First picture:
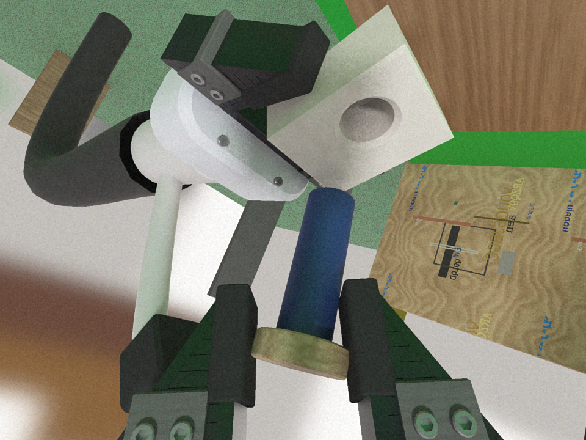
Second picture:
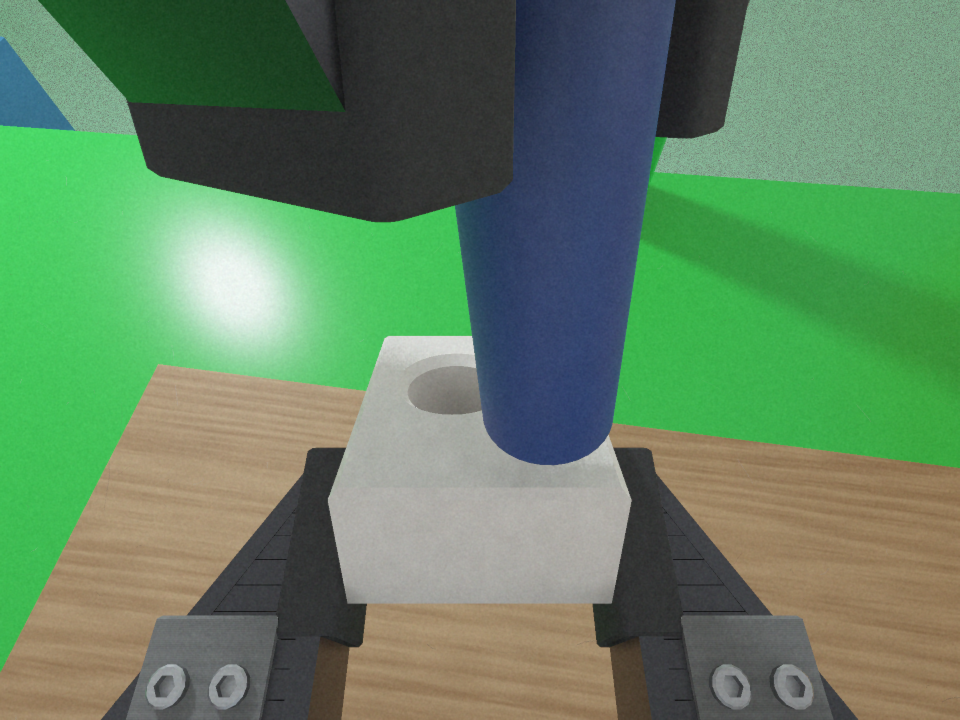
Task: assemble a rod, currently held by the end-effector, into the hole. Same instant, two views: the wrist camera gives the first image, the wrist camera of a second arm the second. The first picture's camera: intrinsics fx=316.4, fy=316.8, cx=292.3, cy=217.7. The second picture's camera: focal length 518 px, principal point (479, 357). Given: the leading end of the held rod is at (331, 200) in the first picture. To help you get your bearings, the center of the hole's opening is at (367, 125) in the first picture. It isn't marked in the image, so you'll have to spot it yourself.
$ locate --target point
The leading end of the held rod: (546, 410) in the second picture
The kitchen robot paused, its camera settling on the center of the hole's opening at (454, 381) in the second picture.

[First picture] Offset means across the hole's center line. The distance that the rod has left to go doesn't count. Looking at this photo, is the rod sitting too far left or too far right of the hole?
It's sitting too far left.
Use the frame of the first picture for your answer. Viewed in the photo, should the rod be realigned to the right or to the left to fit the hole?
Right
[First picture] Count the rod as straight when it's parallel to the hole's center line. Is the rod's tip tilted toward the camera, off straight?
Yes.
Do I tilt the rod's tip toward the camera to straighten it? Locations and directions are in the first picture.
No.
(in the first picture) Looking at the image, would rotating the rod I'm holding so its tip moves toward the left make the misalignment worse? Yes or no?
No
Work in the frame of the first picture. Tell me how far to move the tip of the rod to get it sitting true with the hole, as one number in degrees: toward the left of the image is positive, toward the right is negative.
16.2°
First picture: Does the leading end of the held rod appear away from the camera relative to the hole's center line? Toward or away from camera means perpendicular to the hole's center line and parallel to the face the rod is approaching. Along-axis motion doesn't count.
Yes
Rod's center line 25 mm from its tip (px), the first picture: (317, 266)
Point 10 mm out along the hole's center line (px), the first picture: (373, 148)
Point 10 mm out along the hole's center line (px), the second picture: (453, 330)
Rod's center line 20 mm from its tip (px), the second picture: (547, 284)
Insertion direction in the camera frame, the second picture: [0.00, 0.87, 0.49]
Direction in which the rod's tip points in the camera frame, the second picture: [0.09, 0.71, 0.70]
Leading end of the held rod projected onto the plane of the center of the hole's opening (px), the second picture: (542, 469)
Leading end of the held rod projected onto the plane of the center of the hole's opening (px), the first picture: (328, 179)
